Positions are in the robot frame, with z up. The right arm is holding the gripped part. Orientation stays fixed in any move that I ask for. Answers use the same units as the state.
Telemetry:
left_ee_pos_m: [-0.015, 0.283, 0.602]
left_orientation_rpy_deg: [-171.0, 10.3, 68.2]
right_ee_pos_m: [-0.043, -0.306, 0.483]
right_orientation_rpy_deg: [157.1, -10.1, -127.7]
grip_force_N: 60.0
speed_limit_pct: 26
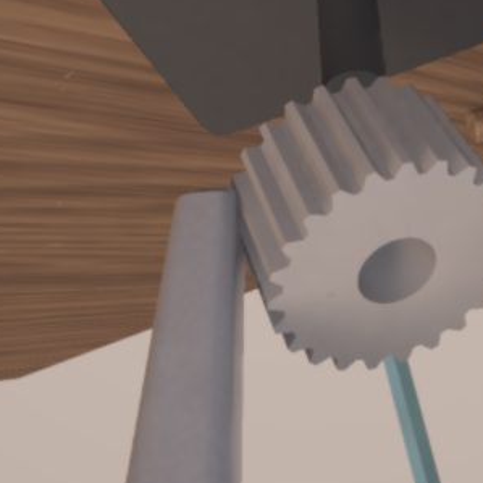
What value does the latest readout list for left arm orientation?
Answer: [-171.0, 10.3, 68.2]
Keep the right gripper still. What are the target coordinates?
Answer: [-0.043, -0.306, 0.483]
